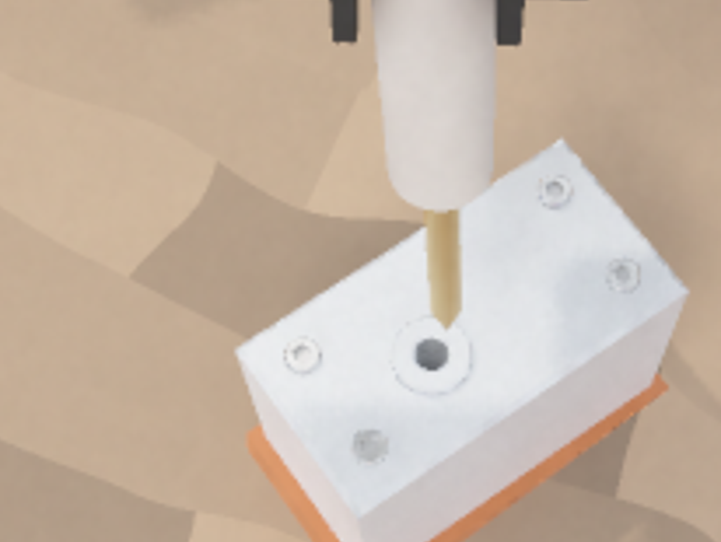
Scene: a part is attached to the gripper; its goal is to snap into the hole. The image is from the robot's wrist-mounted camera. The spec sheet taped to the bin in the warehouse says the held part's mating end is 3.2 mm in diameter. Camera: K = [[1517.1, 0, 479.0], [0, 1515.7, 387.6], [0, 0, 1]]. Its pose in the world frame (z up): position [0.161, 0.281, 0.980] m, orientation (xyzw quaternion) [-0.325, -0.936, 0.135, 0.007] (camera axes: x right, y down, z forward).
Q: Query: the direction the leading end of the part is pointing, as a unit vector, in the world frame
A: [0.15, 0.07, -0.99]

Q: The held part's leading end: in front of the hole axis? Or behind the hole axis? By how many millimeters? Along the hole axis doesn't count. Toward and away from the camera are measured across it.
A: 2.8 mm in front

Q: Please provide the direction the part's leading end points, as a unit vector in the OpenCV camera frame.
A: [0.00, 0.40, 0.92]

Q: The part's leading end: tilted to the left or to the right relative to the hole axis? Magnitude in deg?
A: 1° right

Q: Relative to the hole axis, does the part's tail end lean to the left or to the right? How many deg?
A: 1° left

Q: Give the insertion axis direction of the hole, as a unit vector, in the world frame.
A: [0.13, 0.00, -0.99]

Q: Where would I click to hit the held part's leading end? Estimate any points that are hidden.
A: [446, 327]

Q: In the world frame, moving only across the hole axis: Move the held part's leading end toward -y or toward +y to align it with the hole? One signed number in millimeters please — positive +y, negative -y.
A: -3.2

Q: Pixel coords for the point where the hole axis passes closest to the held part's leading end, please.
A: [431, 301]

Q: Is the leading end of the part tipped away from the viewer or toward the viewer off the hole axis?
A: toward
